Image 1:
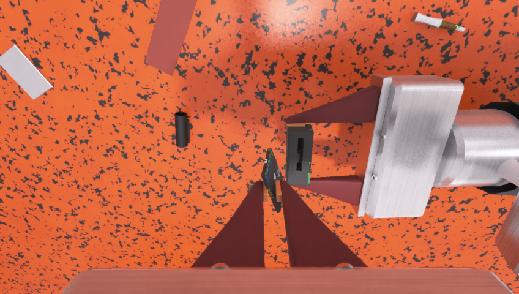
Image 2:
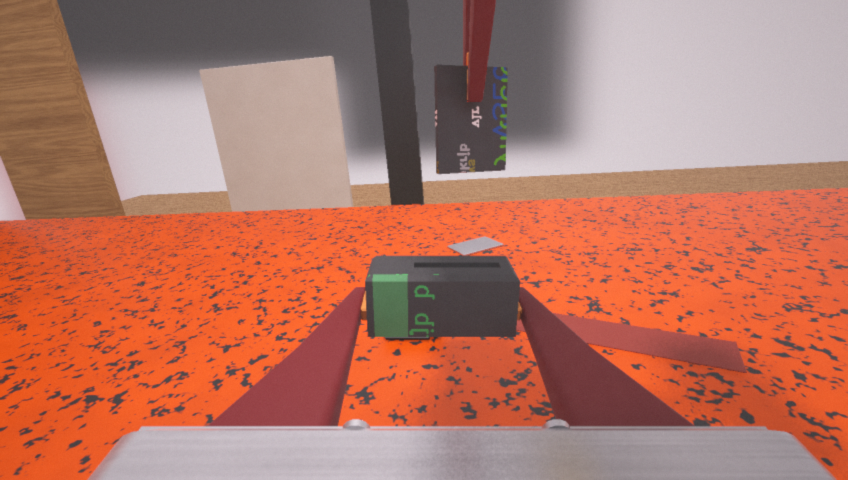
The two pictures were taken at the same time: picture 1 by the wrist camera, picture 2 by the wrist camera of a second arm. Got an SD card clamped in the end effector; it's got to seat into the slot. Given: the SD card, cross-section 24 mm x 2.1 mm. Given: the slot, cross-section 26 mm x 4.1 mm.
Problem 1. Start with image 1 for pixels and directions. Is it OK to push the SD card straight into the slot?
Not yet. Swing the SD card's back end 5 degrees right, pivoting on its leading end. Turn it 21 degrees clockwise, as seen from its back end. Move the SD card 16.6 mm right and 8.1 mm away from the camera. Then push it straight in.
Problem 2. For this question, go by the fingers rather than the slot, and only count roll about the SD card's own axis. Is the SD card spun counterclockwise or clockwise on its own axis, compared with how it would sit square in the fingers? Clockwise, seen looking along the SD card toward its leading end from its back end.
Counterclockwise
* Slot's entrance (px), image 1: x=300, y=155
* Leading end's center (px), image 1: x=276, y=164
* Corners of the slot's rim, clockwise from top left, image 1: x=298, y=138, x=304, y=138, x=301, y=170, x=296, y=170
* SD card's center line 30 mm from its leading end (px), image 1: x=271, y=192
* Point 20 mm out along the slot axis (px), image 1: x=302, y=168
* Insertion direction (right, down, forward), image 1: [0.06, -0.41, 0.91]
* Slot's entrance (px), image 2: x=456, y=264
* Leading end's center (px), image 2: x=471, y=172
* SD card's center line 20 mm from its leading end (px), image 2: x=471, y=107
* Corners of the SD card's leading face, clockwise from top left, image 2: x=436, y=174, x=502, y=170, x=505, y=170, x=438, y=174
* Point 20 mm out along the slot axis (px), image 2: x=458, y=200
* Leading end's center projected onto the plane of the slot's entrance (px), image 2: x=468, y=245
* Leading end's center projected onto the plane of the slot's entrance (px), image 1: x=275, y=147
